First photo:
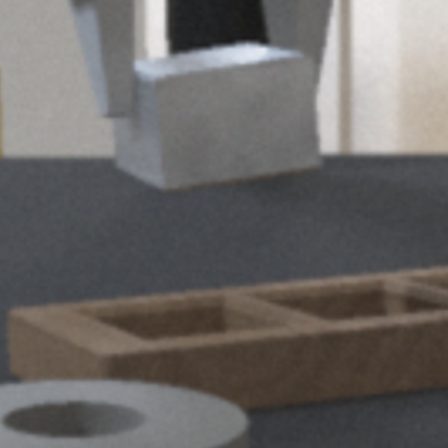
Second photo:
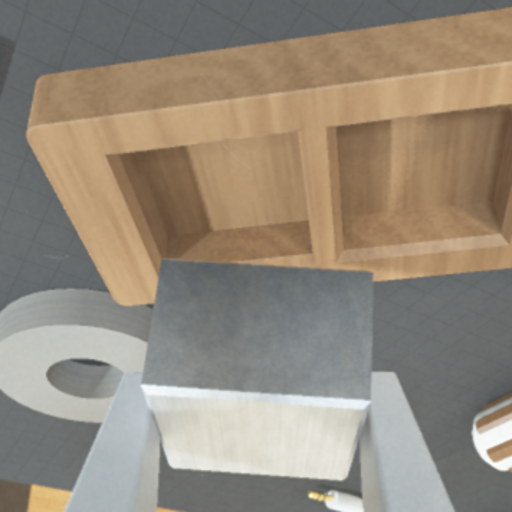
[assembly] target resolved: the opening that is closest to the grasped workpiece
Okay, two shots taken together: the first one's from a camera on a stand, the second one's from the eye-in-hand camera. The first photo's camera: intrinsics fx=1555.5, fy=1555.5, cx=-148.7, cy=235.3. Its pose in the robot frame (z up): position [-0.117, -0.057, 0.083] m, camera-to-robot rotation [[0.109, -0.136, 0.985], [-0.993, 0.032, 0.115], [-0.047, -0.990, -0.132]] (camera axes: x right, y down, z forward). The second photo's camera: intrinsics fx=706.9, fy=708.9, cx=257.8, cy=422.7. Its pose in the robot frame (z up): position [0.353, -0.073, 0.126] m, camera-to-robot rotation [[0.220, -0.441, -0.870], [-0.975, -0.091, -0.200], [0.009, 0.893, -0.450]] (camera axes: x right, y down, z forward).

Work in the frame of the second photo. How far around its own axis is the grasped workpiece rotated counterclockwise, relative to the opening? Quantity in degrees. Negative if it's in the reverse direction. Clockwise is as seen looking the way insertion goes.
-8
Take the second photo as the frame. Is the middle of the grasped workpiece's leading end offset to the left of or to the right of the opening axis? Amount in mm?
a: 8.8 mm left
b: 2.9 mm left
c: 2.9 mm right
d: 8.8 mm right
d
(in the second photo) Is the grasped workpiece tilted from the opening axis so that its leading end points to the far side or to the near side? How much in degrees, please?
near side, 3°
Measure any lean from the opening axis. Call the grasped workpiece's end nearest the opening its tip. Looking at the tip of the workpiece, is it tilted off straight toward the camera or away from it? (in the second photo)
Toward
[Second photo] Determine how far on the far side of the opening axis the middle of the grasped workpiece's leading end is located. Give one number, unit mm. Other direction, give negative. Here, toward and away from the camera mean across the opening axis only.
-6.8
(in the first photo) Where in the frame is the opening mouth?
(189, 316)
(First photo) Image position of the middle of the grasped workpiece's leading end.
(214, 170)
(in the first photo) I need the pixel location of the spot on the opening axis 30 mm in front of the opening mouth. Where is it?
(186, 184)
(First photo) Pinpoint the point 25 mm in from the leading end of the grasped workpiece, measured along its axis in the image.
(205, 62)
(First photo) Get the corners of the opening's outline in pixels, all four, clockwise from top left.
(82, 310), (222, 296), (303, 322), (150, 338)
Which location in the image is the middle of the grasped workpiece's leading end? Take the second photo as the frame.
(267, 317)
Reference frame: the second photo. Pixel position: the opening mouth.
(224, 214)
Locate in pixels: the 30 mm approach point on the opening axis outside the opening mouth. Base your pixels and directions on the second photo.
(222, 328)
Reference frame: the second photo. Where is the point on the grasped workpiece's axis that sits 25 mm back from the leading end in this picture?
(256, 438)
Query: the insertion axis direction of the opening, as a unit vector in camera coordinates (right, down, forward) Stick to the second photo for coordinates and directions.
[-0.01, -0.89, 0.45]
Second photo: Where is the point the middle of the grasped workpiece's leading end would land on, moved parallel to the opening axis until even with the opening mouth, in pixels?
(264, 192)
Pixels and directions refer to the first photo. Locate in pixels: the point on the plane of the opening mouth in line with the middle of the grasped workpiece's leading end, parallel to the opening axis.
(217, 308)
